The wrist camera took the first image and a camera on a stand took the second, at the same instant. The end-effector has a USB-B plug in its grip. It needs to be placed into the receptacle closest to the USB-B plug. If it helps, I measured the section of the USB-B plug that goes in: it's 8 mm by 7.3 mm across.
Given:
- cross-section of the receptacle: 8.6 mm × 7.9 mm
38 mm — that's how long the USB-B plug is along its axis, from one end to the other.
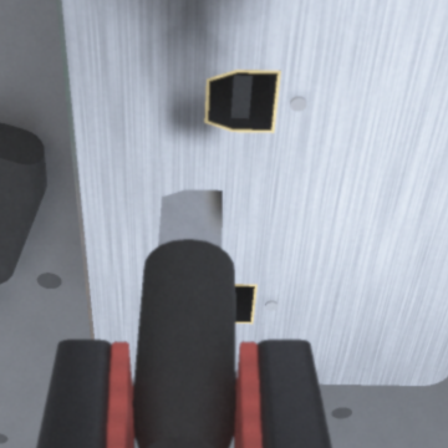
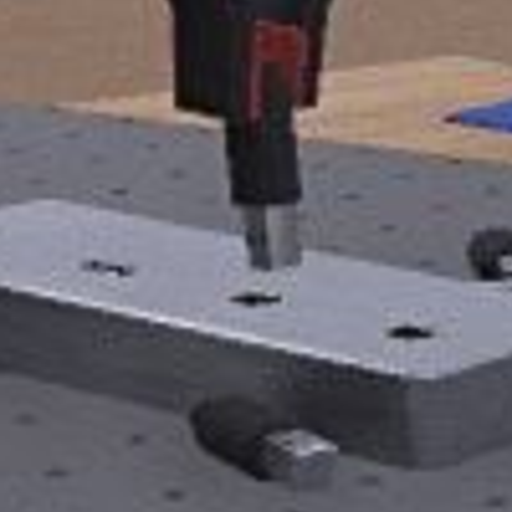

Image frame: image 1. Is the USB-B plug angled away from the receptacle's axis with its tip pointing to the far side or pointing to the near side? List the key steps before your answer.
If it were straight, the USB-B plug would be seen about 46° from end-on
It's seen about 39° from end-on
Its tail end leans 46 - 39 = 7° to the near side, so its tip points to the far side
So: far side
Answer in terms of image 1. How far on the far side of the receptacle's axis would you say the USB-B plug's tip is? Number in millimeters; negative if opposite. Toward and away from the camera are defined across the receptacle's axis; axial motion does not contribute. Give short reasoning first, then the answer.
Image 1: tip at (191, 214), receptacle at (241, 101)
Image 2: tip at (273, 267), receptacle at (254, 300)
Let g be the gap along the axis, d the offset away from image 1's camera, and s the offset to the right in image 1
s ≈ -6.2 mm
In image 1 it looks 13.1 mm out along the axis: 0.63 g + 0.77 d + 0.03 s = 13.1
In image 2 it looks 6.0 mm out along the axis: 0.97 g - 0.15 d + 0.19 s = 6.0
Solving: g = 8.9 mm, d = 9.9 mm
So: 9.9
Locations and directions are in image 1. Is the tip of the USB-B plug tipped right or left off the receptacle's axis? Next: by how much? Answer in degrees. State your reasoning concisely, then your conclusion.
Tip at (191, 214)
30 mm back along its center line: (184, 401)
If it were straight, that would be at (190, 421)
The difference has a component of 4.3 px left
At about 9.68 px/mm, that's 4.3 / 9.68 = 0.4 mm
Its tail end leans asin(0.4 / 30) = 1° that way, so its tip points right
So: 1 degree right
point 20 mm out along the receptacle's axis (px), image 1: (246, 223)
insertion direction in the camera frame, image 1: [0.01, -0.80, 0.59]
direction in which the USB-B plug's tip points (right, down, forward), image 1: [0.03, -0.73, 0.68]
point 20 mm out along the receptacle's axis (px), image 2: (253, 195)
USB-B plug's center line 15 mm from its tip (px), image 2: (265, 187)
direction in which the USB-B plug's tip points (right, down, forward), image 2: [0.09, 0.98, 0.17]
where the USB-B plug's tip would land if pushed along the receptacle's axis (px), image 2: (273, 314)
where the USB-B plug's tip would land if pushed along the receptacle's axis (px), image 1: (192, 164)
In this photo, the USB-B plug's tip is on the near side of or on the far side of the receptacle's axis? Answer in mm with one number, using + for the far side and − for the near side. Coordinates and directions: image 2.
-11.0
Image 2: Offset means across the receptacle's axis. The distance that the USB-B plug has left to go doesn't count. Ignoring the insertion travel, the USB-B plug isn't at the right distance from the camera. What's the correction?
Move it farther from the camera.
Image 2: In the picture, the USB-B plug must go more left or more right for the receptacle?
More left
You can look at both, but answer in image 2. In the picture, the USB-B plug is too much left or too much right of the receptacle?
Too much right
